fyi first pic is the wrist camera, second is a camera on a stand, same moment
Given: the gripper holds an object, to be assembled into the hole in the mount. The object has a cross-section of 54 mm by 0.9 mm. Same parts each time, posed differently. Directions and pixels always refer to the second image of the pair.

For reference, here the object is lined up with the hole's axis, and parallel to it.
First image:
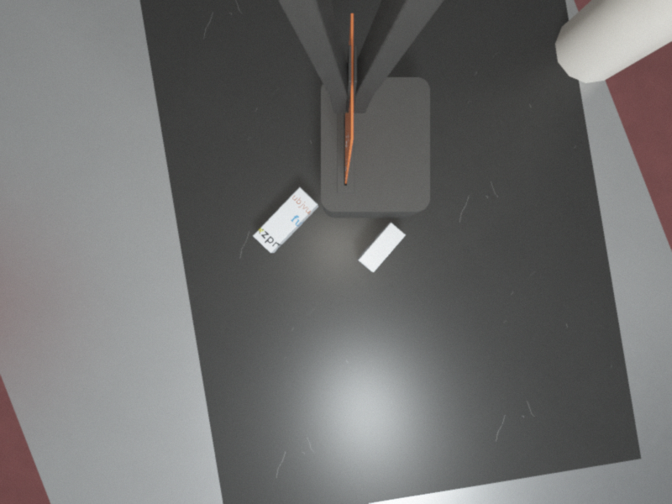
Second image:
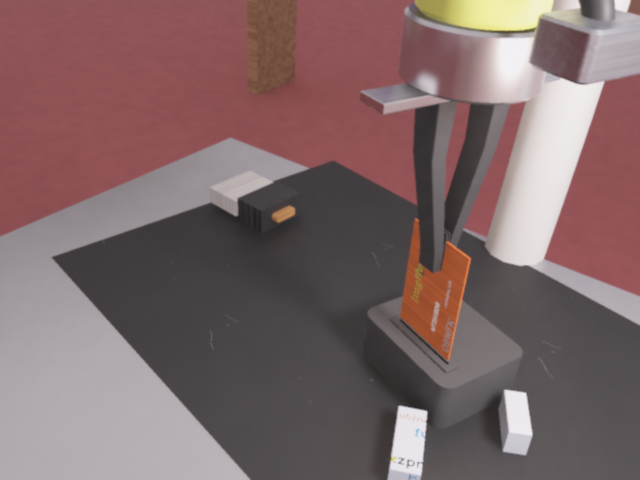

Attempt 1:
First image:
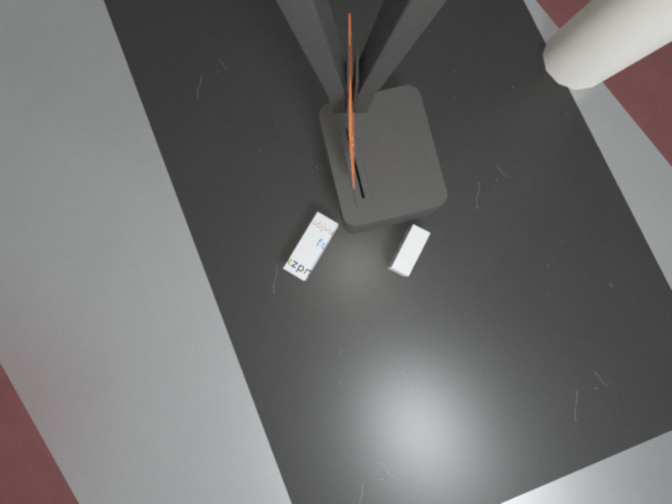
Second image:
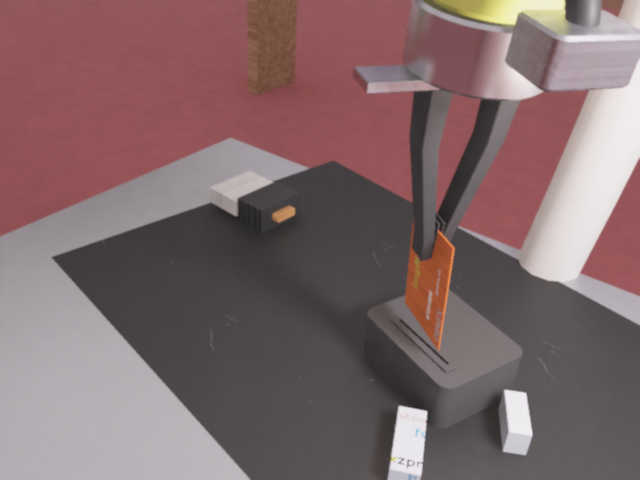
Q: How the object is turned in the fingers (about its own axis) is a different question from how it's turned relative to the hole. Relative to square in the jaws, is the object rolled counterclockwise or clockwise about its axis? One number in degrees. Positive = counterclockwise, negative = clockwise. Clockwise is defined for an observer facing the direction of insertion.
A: 0
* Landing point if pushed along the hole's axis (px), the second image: (418, 337)

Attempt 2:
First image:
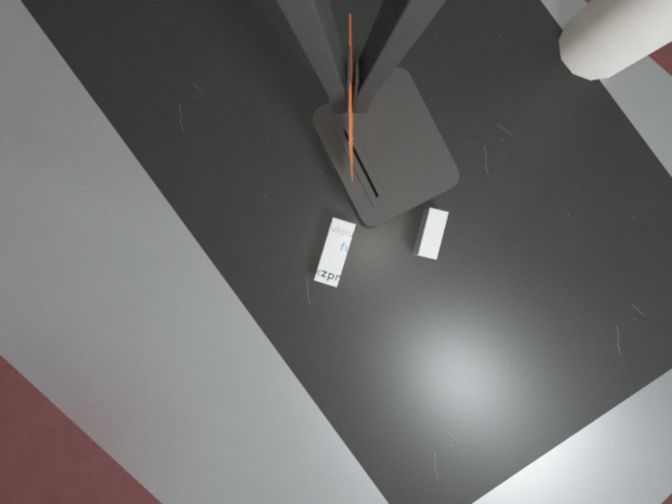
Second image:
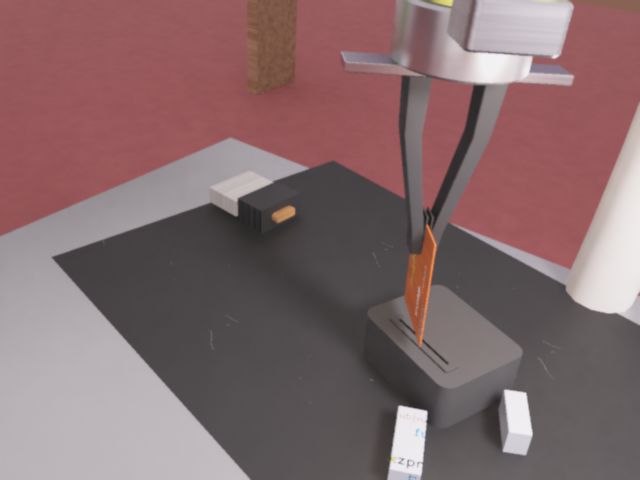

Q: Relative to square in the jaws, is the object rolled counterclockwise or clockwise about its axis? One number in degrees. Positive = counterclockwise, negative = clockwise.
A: 0
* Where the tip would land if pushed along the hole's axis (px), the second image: (410, 329)

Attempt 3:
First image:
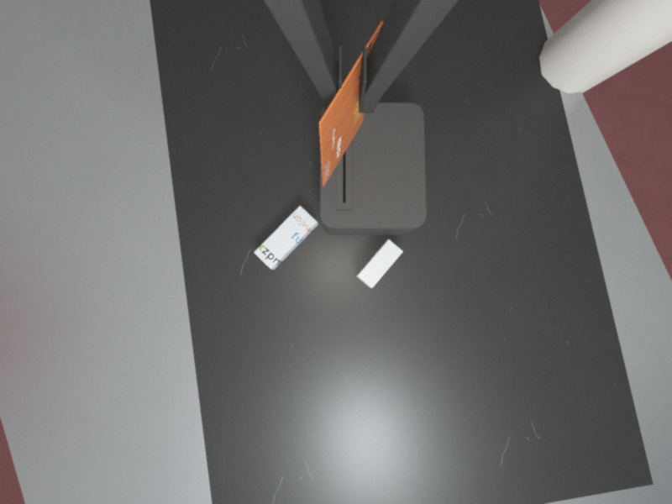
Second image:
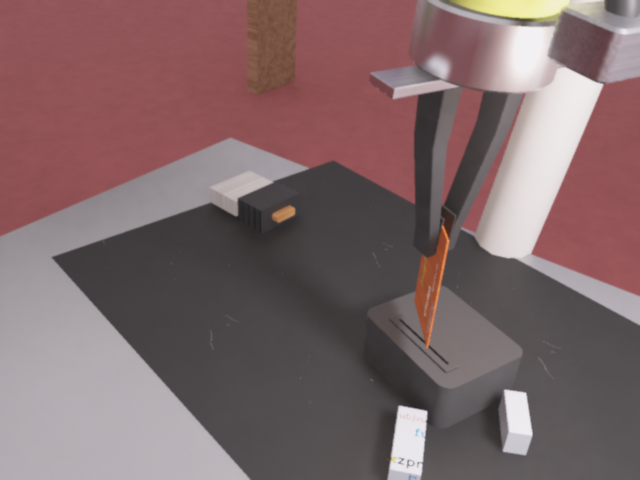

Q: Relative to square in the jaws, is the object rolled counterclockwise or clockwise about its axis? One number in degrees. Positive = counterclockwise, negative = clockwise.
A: -30
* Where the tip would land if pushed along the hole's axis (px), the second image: (417, 338)

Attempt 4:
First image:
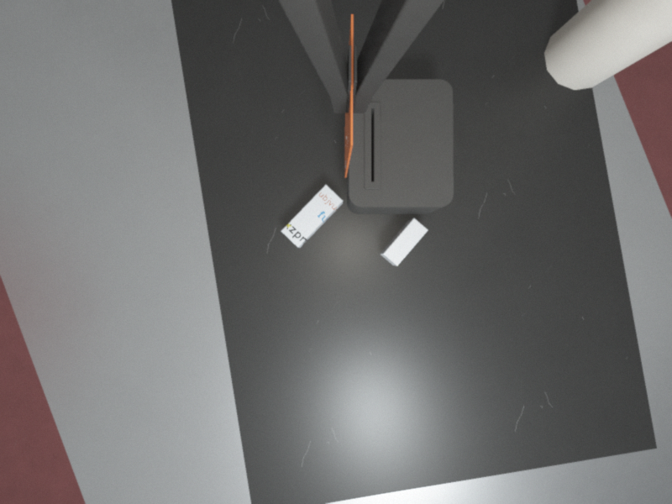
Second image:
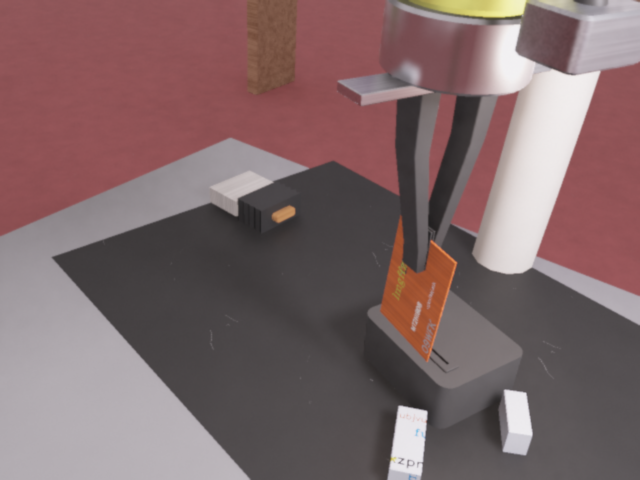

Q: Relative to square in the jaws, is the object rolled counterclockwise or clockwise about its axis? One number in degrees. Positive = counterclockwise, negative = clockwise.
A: 0
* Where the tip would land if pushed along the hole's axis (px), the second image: (400, 350)

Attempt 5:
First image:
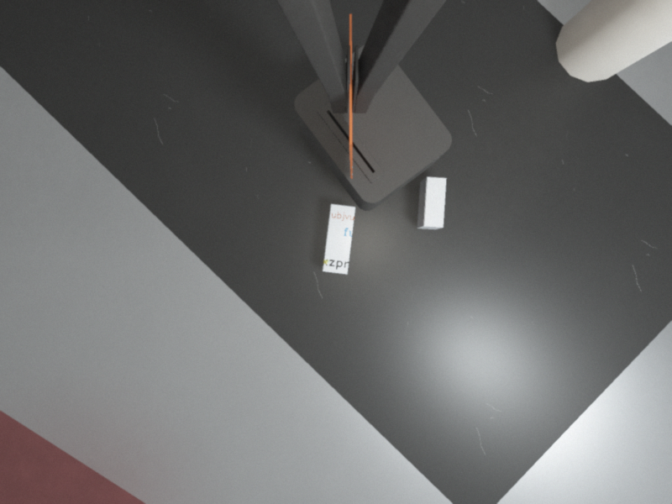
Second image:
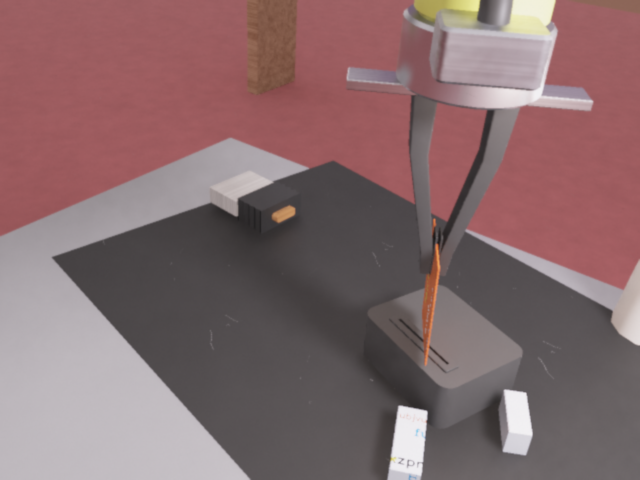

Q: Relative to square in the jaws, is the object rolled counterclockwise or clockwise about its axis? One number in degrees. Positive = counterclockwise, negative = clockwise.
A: 0
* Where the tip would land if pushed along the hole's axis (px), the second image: (423, 340)
